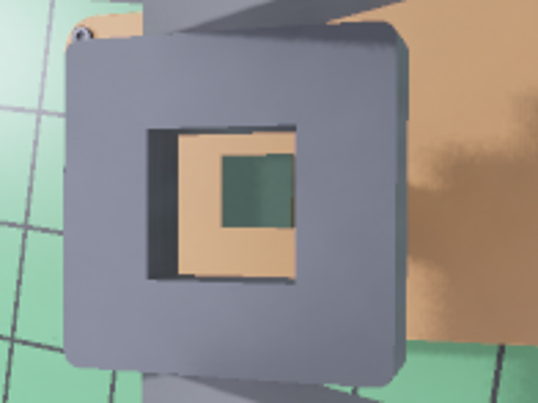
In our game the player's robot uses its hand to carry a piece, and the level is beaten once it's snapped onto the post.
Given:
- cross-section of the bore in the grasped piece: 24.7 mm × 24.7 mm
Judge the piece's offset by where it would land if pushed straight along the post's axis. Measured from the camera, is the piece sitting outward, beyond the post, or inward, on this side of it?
Outward

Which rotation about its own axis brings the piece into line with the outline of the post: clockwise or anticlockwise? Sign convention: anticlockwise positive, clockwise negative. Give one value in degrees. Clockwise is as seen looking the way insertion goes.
0

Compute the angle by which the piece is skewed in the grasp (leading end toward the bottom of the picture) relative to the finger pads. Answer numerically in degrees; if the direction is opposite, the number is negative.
0

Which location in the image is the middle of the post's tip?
[255, 191]

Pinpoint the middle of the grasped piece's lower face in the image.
[245, 205]

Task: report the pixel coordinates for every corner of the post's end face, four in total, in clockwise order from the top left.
[220, 154], [291, 153], [291, 228], [220, 227]

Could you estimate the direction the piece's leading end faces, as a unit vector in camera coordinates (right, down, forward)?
[0.35, -0.02, 0.94]

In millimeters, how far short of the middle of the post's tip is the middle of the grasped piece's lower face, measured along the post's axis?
1.2 mm

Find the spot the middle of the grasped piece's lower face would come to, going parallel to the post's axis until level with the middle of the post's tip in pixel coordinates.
[247, 205]

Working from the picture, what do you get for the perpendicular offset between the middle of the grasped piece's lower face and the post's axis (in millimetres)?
2.9 mm
